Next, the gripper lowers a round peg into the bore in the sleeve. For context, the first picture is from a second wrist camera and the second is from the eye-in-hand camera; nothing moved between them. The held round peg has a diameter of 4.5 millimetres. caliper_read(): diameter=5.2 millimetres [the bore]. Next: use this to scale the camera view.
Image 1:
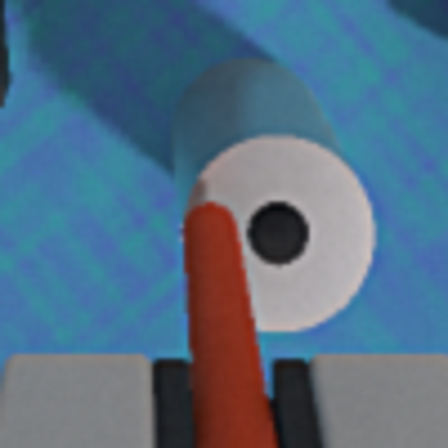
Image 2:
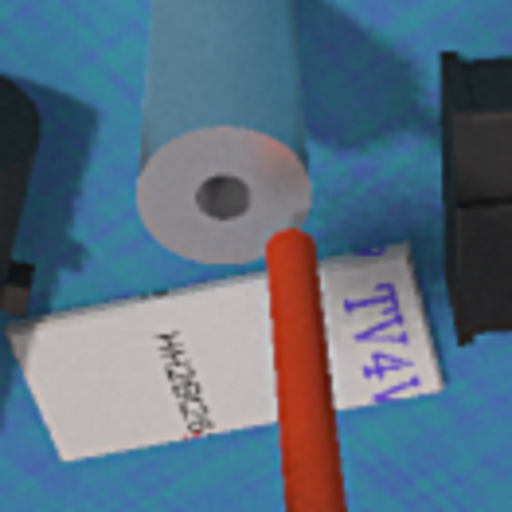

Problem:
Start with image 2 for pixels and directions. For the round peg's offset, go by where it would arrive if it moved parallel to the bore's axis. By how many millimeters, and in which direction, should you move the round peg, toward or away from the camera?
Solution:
1.9 mm toward the camera
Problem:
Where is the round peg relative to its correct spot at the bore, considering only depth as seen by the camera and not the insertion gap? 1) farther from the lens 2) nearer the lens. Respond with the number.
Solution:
1
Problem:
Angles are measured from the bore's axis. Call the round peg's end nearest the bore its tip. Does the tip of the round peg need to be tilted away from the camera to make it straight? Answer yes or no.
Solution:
yes
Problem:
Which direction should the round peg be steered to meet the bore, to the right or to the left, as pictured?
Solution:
It should be steered to the left.
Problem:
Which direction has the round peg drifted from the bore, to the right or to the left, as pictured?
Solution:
It has drifted to the right.
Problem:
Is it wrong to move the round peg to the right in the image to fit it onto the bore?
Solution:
Yes
